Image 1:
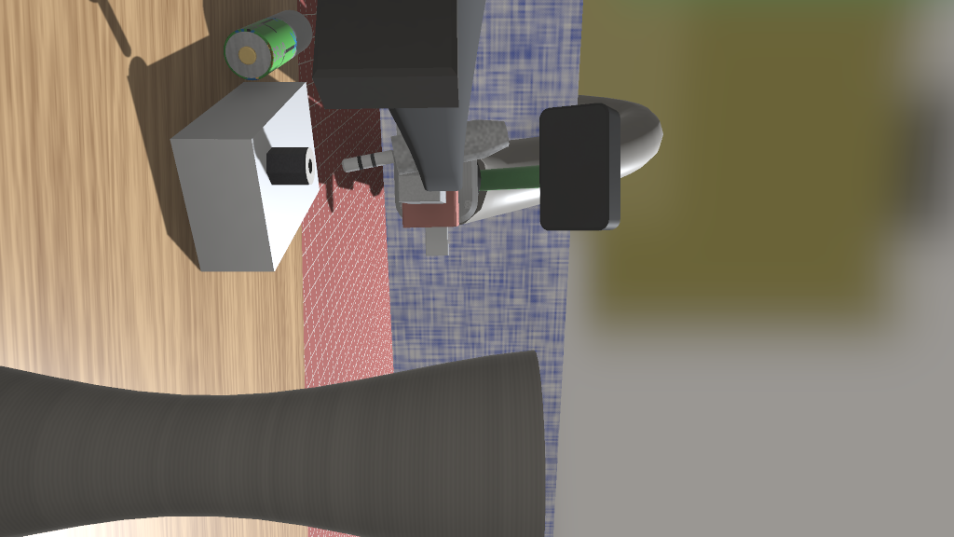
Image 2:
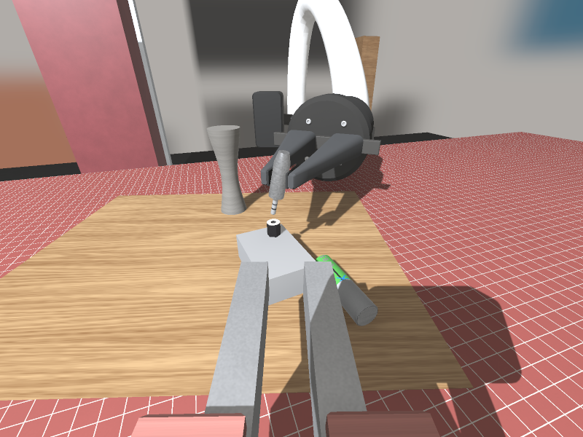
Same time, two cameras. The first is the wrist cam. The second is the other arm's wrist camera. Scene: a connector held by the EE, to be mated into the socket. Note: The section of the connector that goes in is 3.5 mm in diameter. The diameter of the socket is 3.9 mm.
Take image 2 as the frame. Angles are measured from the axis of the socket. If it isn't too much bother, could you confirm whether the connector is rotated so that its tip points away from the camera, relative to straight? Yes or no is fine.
Yes

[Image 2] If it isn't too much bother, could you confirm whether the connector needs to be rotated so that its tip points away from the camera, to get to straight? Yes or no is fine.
No

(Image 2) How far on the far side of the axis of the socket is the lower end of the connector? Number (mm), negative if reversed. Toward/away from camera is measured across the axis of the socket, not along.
-2.7
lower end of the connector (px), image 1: (342, 166)
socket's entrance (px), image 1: (310, 166)
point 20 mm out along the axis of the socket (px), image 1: (387, 166)
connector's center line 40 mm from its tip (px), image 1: (490, 136)
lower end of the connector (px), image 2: (272, 213)
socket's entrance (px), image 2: (273, 222)
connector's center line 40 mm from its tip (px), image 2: (283, 158)
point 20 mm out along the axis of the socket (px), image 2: (272, 196)
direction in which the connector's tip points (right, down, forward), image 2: [-0.19, 0.83, 0.52]
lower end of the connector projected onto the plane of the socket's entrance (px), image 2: (273, 223)
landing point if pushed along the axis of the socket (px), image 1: (312, 166)

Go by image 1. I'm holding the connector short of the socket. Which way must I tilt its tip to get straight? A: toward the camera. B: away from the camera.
B

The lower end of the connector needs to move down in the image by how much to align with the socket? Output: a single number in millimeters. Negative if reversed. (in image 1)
0.0
